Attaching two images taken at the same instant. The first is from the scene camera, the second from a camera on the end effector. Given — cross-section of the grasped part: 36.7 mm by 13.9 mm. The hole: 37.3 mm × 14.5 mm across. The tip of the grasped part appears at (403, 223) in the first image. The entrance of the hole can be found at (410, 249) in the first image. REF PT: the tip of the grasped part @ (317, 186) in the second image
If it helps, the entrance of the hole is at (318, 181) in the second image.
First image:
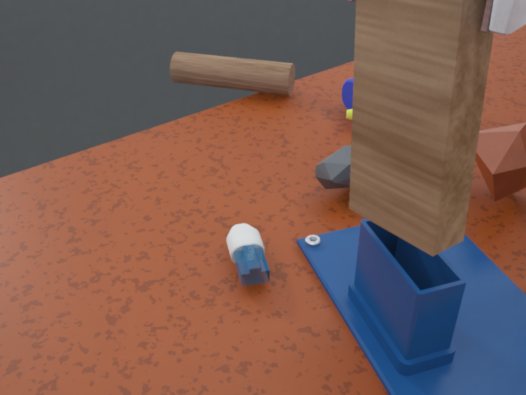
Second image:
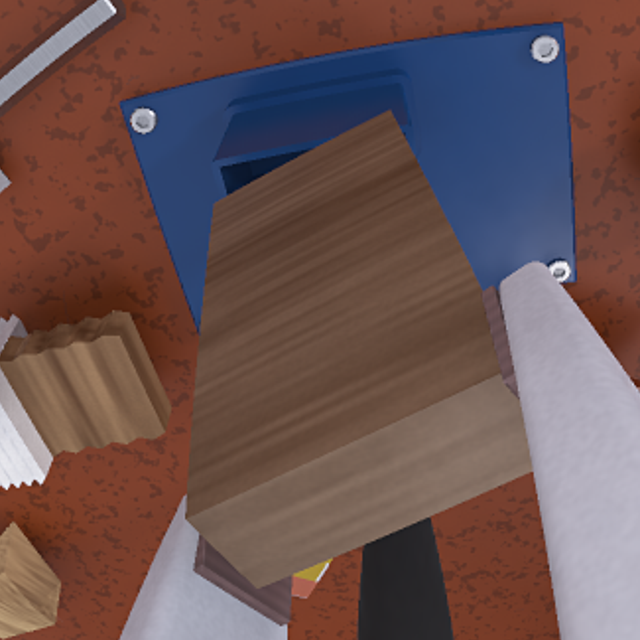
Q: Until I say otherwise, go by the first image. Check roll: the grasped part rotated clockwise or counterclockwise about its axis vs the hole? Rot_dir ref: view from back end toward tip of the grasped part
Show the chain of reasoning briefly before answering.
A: Across its tip, its midline runs from (364, 202) to (448, 248)
Matched to the hole, that would run from (376, 198) to (434, 253)
So it's rolled about 16° counterclockwise
Final answer: Counterclockwise
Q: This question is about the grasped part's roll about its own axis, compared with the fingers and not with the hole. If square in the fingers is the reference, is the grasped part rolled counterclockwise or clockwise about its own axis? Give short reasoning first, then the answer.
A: Across its tip, its midline runs from (364, 202) to (448, 248)
Square in the fingers, that would run from (355, 206) to (456, 242)
So it's rolled about 13° clockwise
Final answer: Clockwise
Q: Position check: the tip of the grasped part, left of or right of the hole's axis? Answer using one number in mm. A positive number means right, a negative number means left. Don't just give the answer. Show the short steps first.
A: Tip at (403, 223), hole at (410, 249)
Gap along the axis ≈ 10.7 mm
Pushed straight in, it lands at (399, 249)
Its miss has a component of 10.8 px left
Scale that way ≈ 3.07 px/mm
Offset = 10.8 / 3.07 = 3.5 mm
Final answer: -3.5
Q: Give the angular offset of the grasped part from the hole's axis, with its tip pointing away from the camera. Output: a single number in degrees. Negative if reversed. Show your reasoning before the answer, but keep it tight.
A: If it were straight, the grasped part would be seen about 54° from end-on
It's seen about 59° from end-on
Its back end leans 59 - 54 = 5° farther from the camera, so its tip points closer to the camera
Final answer: -5
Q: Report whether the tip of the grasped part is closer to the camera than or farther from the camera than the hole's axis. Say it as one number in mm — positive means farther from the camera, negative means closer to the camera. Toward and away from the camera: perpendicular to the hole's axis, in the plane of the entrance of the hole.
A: -1.2
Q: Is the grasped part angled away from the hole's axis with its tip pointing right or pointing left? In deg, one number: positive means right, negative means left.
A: 3
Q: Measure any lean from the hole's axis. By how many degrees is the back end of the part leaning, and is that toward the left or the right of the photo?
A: 3°, toward the left.
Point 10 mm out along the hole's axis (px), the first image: (414, 225)
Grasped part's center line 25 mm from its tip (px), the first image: (409, 153)
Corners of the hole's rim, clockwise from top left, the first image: (365, 221), (401, 213), (461, 280), (420, 290)
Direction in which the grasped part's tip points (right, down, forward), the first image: [0.04, 0.88, 0.48]
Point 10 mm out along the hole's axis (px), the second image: (316, 202)
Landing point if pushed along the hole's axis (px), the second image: (320, 164)
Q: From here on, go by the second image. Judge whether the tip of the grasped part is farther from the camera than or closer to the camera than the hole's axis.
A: Closer
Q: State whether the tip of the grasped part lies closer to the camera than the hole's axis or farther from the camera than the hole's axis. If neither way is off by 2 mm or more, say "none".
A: Closer
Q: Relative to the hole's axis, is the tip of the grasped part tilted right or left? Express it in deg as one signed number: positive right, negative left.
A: -6
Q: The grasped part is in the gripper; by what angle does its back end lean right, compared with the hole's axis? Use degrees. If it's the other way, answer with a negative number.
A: 6
